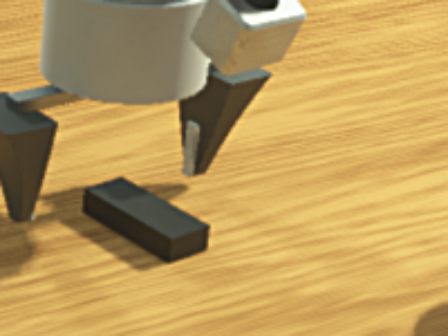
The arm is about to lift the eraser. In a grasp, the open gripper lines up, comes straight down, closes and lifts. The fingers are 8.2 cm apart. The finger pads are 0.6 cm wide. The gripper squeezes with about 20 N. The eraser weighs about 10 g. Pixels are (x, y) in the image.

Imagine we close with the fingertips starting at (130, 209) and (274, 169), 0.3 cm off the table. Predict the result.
A finger hits the eraser on the way in.
